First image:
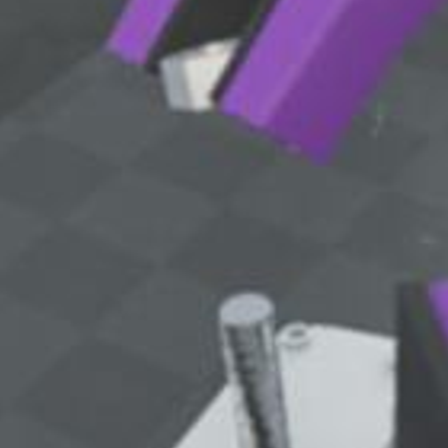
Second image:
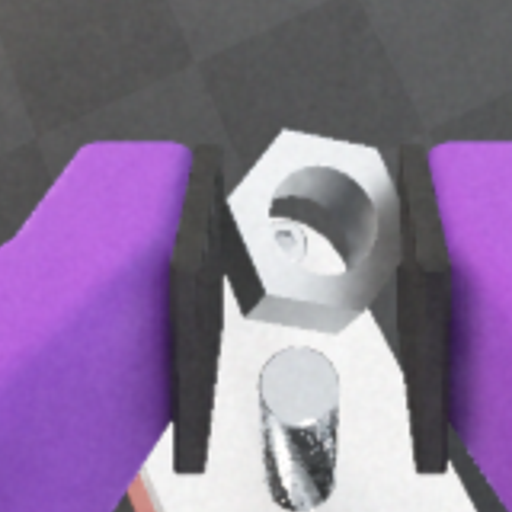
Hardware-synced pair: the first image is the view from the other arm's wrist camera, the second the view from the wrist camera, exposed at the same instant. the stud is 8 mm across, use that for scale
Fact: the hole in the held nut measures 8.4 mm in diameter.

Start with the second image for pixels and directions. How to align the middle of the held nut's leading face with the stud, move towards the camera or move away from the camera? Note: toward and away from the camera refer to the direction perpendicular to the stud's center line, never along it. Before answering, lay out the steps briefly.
The second image: leading end at (296, 247), stud at (298, 384)
The first image: leading end at (224, 97), stud at (245, 308)
Let g be the gap along the axis, d the offset away from the second image's camera, and s the offset to the right in the second image
s ≈ 0.0 mm
In the second image it looks 10.2 mm out along the axis: 0.34 g + 0.94 d = 10.2
In the first image it looks 28.6 mm out along the axis: 0.83 g - 0.3 d + 0.46 s = 28.6
Solving: g = 33.9 mm, d = -1.4 mm
Final answer: Away
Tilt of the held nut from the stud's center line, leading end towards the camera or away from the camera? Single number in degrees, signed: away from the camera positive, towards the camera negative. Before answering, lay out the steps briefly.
Leading end at (296, 247)
10 mm back along its center line: (337, 204)
If it were straight, that would be at (295, 188)
The difference has a component of 13.6 px towards the camera
At about 12.53 px/mm, that's 13.6 / 12.53 = 1.1 mm
Its tail end leans asin(1.1 / 10) = 6° that way, so its leading end points away from the camera
Final answer: 6
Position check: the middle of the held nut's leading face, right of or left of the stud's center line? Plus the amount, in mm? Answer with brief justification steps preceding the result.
Leading end at (296, 247), stud at (298, 384)
Gap along the axis ≈ 33.8 mm
Pushed straight on, it lands at (299, 399)
Its miss has a component of 0.5 px right
Scale that way ≈ 10.59 px/mm
Offset = 0.5 / 10.59 = 0.0 mm
Final answer: 0.0 mm
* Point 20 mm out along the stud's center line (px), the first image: (228, 189)
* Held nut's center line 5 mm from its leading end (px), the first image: (216, 62)
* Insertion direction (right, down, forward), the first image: [0.14, 0.89, 0.43]
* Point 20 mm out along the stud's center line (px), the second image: (297, 300)
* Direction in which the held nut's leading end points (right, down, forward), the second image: [-0.30, 0.46, 0.83]
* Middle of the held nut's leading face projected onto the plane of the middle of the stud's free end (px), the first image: (253, 304)
